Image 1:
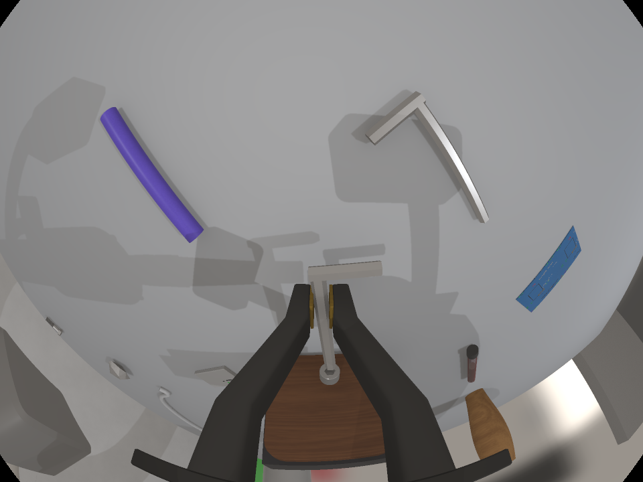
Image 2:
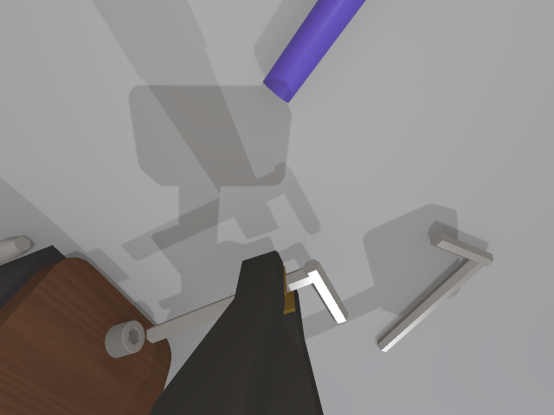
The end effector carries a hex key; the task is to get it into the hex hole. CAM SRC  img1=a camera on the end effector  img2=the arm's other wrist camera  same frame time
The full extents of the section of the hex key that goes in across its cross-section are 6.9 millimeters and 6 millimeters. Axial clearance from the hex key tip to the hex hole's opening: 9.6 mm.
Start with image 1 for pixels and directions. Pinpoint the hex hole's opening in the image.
(329,370)
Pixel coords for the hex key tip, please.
(330,366)
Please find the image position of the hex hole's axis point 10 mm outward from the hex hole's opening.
(330,363)
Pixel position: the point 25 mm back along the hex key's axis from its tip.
(327,345)
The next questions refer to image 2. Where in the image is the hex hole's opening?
(134,335)
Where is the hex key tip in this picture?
(151,335)
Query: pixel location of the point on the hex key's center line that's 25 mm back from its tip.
(198,316)
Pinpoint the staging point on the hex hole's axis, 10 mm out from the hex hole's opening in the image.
(153,330)
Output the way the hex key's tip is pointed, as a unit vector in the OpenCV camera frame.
[-0.88, 0.40, 0.23]
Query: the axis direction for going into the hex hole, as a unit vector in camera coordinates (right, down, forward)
[-0.93, 0.33, 0.19]
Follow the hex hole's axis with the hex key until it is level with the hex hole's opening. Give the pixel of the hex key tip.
(132,340)
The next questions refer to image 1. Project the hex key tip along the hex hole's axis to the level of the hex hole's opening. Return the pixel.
(330,373)
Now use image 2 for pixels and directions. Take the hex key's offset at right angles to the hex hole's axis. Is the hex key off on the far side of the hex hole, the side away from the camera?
No
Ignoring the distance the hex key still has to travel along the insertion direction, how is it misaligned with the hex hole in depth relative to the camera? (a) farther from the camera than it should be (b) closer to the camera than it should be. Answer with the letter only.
b
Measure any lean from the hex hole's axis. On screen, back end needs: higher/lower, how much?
Lower, 4°
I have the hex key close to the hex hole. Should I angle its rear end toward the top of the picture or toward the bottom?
Bottom
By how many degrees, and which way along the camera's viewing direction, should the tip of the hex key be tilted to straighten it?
4° toward the camera
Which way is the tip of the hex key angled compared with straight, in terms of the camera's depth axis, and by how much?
Away from the camera, 4°
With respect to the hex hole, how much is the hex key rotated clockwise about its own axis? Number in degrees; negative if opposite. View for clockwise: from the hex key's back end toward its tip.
3
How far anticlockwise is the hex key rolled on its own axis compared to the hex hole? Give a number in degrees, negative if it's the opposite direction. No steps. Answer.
-3
